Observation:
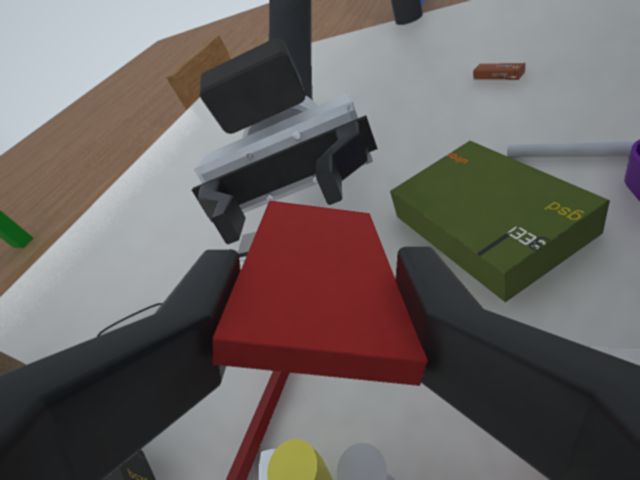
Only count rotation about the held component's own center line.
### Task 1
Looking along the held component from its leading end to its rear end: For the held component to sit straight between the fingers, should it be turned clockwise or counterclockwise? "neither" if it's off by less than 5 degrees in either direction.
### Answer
Clockwise
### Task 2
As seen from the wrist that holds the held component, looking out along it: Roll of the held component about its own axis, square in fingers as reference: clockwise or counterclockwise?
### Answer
Clockwise
